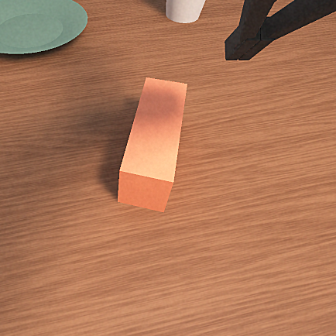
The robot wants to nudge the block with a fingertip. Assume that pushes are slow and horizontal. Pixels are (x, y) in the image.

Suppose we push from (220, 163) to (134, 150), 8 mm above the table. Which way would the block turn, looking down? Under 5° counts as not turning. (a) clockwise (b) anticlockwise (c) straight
a
